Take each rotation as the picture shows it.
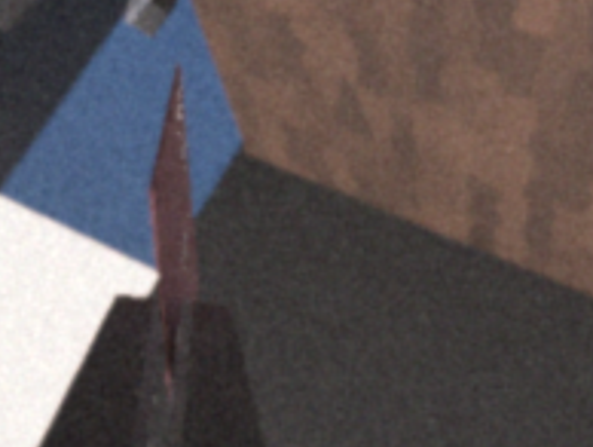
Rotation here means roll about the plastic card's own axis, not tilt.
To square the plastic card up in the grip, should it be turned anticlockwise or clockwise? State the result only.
Clockwise
